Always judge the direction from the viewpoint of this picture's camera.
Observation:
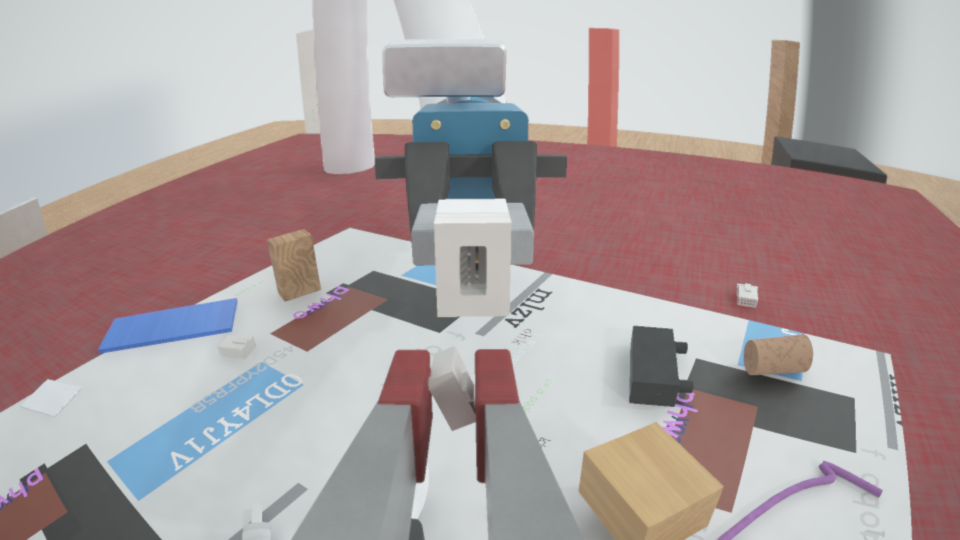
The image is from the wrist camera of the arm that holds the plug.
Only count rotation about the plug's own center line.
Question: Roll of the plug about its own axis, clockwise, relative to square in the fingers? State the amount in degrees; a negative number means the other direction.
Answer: -24
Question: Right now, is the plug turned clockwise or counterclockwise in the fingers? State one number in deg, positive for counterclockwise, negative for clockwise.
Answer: 24
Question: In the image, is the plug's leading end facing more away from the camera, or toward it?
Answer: away
